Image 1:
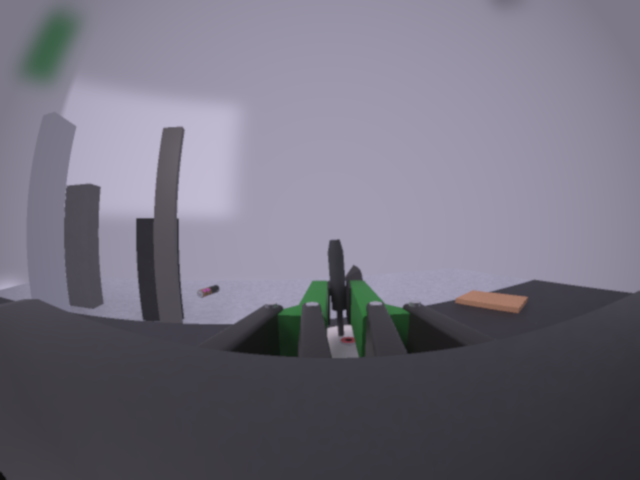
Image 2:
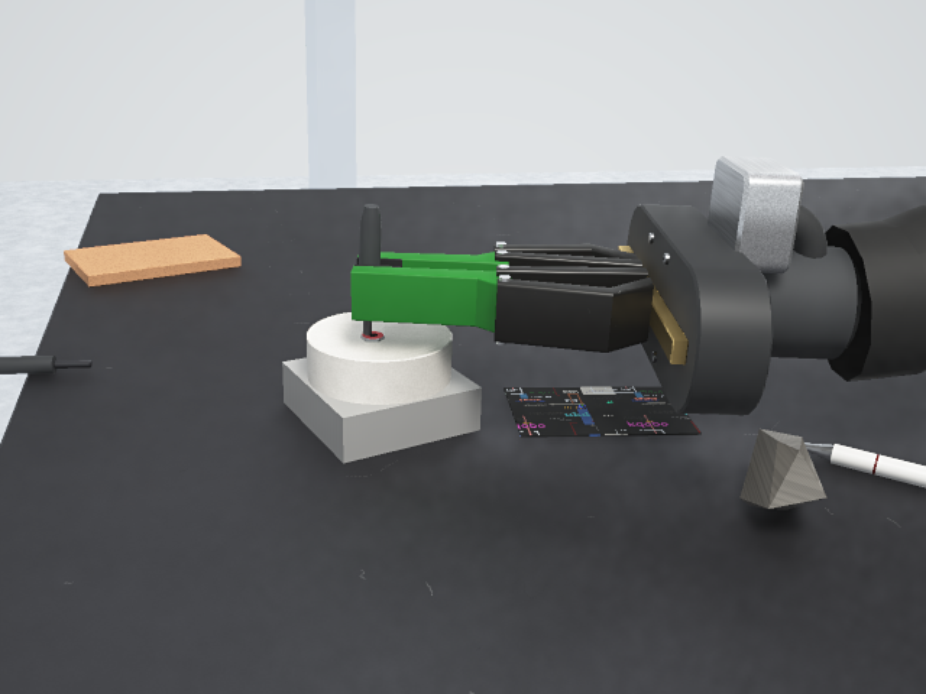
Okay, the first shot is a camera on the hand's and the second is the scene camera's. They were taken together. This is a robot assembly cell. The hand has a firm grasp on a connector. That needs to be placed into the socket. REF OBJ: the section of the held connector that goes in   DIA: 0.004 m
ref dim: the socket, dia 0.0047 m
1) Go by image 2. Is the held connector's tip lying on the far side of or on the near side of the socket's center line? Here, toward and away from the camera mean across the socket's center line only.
Near side

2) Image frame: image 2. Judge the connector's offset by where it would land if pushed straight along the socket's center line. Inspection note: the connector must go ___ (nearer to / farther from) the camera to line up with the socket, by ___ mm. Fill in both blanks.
Farther from, 4.1 mm

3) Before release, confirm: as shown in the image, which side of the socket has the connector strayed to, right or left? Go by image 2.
Left

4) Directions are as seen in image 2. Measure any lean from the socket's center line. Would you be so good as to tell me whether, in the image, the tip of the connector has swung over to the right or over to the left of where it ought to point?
It has swung 1.8° over to the left.

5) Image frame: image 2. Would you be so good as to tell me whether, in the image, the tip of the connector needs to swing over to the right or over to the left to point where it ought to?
It needs to swing 1.8° over to the right.

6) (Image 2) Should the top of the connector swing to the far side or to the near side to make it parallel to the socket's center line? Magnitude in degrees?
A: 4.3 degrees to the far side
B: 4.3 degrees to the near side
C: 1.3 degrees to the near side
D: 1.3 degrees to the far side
A

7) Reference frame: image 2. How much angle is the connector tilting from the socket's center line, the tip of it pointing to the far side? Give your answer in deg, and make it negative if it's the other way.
4.3

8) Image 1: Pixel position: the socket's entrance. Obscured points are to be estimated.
(348, 339)

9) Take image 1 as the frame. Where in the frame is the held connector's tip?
(341, 335)

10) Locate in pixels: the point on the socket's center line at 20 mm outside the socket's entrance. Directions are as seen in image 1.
(349, 309)

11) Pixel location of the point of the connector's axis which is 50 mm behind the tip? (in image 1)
(335, 255)

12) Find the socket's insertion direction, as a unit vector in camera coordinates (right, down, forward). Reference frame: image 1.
[0.00, 1.00, 0.00]

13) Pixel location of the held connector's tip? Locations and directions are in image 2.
(367, 334)

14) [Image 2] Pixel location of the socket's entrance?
(372, 335)

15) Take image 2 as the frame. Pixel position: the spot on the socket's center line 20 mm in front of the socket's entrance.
(372, 292)

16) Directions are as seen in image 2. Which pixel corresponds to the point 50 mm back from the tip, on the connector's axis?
(370, 226)

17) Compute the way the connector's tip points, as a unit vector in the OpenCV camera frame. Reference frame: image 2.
[-0.08, 0.90, 0.43]

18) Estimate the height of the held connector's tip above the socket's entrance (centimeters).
0.20 cm

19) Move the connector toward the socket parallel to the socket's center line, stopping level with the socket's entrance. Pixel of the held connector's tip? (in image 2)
(367, 338)

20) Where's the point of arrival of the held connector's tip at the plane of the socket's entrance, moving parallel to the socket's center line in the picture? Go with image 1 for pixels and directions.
(341, 338)

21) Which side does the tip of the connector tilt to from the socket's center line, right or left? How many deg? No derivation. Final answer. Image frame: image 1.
Right, 4.0 degrees

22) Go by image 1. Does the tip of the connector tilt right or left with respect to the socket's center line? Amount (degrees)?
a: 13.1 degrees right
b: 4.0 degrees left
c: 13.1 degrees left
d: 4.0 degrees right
d
